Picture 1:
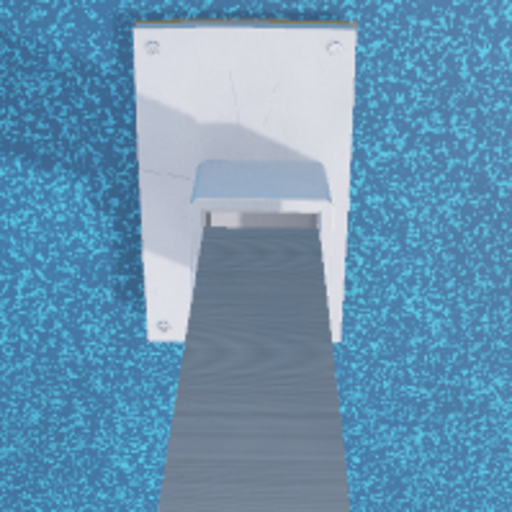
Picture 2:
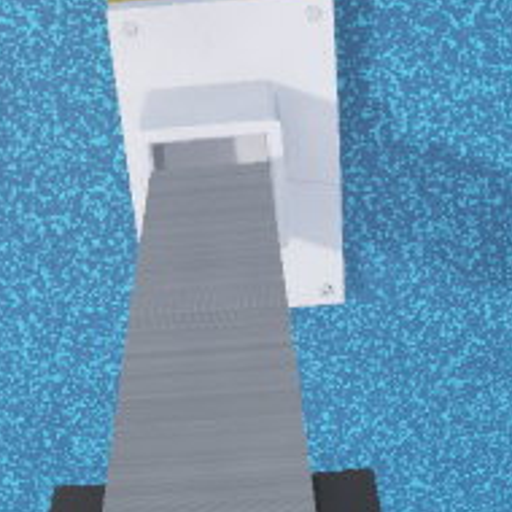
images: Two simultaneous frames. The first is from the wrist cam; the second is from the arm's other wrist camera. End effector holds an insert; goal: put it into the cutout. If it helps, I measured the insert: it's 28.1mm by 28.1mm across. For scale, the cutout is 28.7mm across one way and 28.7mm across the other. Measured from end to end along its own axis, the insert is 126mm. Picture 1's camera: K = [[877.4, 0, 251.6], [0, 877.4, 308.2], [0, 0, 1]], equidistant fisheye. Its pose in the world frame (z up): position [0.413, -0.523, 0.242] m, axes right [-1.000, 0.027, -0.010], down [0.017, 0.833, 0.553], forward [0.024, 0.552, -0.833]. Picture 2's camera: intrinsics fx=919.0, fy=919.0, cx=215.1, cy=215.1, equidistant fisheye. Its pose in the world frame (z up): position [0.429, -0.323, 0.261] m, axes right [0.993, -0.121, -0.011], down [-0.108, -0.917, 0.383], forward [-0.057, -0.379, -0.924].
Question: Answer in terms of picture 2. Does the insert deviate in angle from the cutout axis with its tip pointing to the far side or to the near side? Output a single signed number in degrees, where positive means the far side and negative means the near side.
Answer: 1

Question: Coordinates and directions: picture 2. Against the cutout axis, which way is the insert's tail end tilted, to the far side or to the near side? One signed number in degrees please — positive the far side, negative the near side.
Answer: -1
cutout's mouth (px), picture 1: [260, 264]
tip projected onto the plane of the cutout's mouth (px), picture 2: [214, 198]
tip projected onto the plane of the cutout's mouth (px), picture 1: [261, 259]
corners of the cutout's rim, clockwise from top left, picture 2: [150, 145], [266, 136], [274, 237], [164, 246]

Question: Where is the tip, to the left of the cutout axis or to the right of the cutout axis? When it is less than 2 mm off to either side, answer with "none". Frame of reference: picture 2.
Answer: none
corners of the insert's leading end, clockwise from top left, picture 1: [203, 226], [319, 228], [315, 327], [206, 326]
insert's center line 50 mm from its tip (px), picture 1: [258, 394]
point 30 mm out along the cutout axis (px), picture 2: [213, 252]
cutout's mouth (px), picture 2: [214, 192]
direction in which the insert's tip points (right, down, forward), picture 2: [0.00, -0.45, 0.90]
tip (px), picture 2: [214, 218]

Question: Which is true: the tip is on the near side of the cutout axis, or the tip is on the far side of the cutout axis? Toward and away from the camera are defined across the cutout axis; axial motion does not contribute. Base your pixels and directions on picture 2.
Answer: far side

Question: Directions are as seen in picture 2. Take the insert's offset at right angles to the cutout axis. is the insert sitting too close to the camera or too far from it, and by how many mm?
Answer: too far from the camera, 1.5 mm
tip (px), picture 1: [261, 278]
